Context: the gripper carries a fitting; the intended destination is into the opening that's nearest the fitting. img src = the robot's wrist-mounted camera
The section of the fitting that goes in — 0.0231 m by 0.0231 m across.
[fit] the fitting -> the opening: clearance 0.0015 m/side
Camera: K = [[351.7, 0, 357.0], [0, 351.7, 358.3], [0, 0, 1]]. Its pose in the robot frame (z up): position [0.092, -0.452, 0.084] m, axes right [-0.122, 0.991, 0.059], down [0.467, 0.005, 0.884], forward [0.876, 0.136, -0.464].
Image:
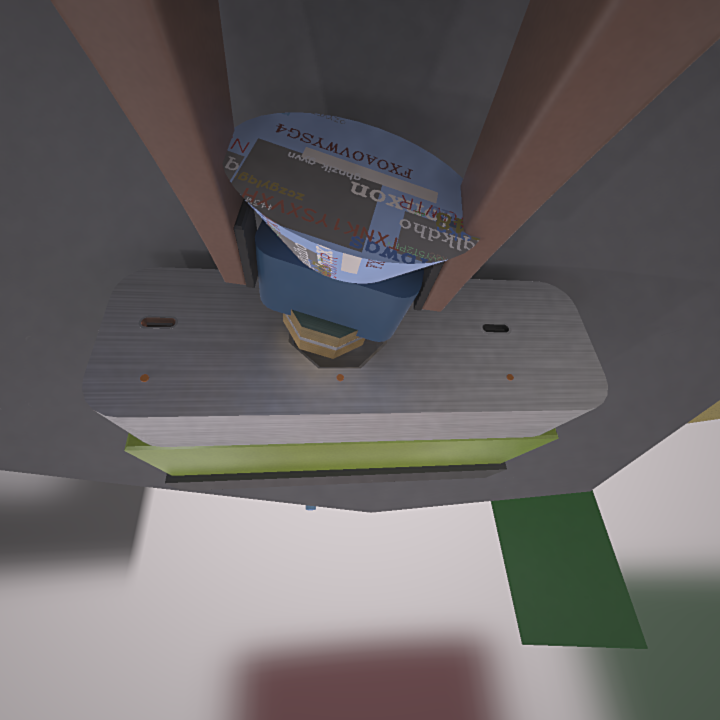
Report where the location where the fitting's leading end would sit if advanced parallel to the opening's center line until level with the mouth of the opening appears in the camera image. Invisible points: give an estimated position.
[326, 323]

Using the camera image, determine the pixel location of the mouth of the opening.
[338, 325]

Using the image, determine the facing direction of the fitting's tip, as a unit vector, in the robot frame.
[1.00, -0.07, -0.06]

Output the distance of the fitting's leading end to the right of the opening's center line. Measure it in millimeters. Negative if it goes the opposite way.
-3.3

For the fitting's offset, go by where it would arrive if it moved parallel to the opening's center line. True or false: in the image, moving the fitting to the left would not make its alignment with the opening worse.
False

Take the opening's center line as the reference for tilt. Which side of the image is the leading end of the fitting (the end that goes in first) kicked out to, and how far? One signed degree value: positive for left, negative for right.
4.4°

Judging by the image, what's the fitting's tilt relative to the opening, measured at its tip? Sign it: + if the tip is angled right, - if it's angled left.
-4.4°

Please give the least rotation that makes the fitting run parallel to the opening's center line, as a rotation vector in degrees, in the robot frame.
[0, -3, 4]

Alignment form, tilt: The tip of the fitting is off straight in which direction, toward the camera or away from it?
The tip is off straight by 3.0° away from the camera.

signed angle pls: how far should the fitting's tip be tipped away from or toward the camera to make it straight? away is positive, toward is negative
-3.0°

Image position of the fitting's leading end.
[327, 321]

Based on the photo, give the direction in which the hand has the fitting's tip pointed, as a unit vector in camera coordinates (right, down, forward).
[-0.19, 0.41, 0.89]

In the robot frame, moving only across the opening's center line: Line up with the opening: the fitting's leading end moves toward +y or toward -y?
+y

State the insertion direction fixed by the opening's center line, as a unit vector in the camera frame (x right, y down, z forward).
[-0.12, 0.47, 0.88]

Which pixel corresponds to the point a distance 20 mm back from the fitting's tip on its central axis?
[336, 278]
